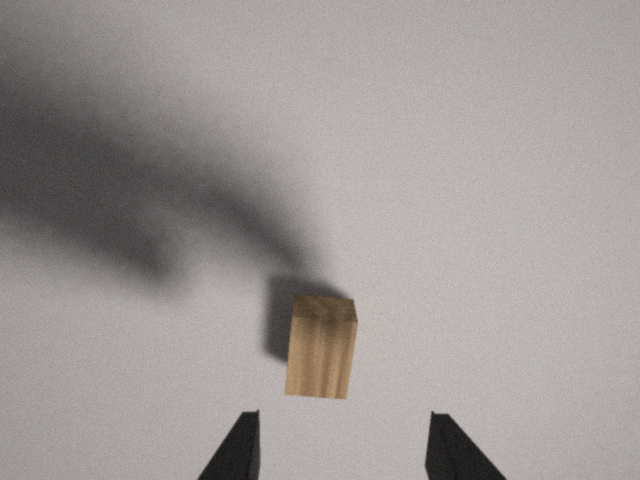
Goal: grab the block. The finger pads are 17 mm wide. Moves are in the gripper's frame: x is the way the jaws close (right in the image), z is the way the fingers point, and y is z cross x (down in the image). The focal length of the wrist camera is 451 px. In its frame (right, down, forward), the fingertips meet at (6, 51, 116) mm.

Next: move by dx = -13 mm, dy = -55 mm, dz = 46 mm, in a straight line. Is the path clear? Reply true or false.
true
